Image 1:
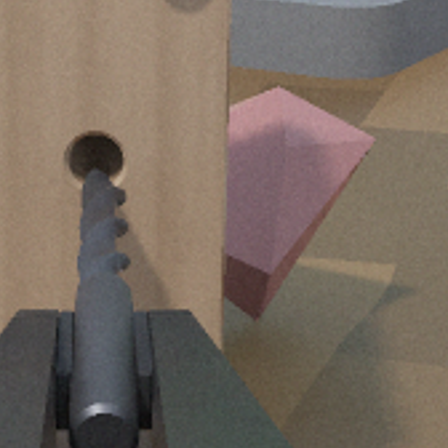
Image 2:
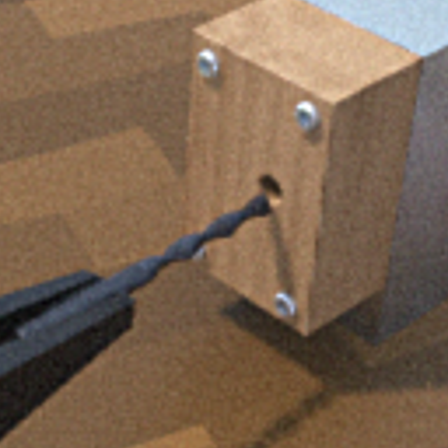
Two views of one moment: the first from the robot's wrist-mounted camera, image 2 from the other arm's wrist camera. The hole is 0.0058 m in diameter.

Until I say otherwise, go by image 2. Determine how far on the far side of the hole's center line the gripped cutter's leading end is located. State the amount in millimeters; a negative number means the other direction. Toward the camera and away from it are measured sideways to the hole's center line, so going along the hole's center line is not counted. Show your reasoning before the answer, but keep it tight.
Image 2: leading end at (266, 203), hole at (269, 189)
Image 1: leading end at (103, 188), hole at (95, 162)
Let g be the gap along the axis, d the offset away from image 2's camera, and s the offset downward in image 2
s ≈ 2.2 mm
In image 2 it looks 2.0 mm out along the axis: 0.77 g + 0.64 d = 2.0
In image 1 it looks 2.4 mm out along the axis: 0.28 g + 0.82 d + 0.5 s = 2.4
Solving: g = 1.8 mm, d = 1.0 mm
Answer: 1.0
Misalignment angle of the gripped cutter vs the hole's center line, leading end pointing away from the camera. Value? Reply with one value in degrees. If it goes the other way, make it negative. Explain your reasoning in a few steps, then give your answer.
If it were straight, the gripped cutter would be seen about 51° from end-on
It's seen about 47° from end-on
Its back end leans 51 - 47 = 4° closer to the camera, so its leading end points farther from the camera
Answer: 4
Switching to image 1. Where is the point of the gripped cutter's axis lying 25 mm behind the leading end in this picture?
(103, 255)
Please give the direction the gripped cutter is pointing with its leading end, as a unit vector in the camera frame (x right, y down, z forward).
[0.00, -0.33, 0.95]
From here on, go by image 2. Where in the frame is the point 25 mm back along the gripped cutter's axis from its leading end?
(184, 249)
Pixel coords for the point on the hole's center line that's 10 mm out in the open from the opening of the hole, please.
(235, 207)
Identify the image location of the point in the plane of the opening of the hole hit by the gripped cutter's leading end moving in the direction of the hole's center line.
(272, 200)
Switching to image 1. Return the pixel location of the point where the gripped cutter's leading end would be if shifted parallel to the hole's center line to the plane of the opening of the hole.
(104, 183)
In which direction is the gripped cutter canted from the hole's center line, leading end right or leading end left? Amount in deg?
2 degrees left
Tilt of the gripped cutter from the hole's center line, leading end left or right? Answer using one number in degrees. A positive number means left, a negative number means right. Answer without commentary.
2
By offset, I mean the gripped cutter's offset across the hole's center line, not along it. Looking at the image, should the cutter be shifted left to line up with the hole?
Yes
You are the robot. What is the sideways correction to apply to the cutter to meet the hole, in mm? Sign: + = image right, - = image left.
-1.3 mm
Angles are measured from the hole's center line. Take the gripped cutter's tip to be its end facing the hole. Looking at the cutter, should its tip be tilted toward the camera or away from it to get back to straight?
toward
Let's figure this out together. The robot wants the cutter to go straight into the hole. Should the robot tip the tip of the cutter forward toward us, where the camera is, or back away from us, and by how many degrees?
Forward toward us, 3 degrees.
